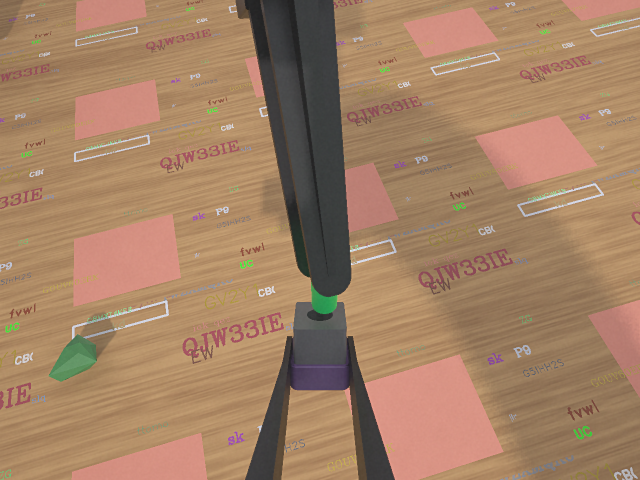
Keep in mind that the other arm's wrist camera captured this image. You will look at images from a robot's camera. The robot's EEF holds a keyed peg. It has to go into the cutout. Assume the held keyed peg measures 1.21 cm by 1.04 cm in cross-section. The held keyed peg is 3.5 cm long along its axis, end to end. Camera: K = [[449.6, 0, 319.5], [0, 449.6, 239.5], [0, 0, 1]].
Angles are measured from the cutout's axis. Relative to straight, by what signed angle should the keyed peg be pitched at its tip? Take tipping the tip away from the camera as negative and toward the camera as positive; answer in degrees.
+26°

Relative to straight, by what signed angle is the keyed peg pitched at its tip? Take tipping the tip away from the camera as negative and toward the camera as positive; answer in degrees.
-26°

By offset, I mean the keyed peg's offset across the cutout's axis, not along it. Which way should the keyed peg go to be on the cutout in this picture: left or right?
left

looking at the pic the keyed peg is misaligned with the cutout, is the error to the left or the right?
to the right

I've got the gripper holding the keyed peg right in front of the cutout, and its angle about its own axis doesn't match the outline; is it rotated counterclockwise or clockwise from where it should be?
It's rotated 40° counterclockwise from where it should be.

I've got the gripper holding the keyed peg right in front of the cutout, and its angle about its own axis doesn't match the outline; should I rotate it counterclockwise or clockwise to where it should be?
Rotate it 40° clockwise.

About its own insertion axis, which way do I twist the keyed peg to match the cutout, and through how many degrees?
Clockwise, through 40 degrees.
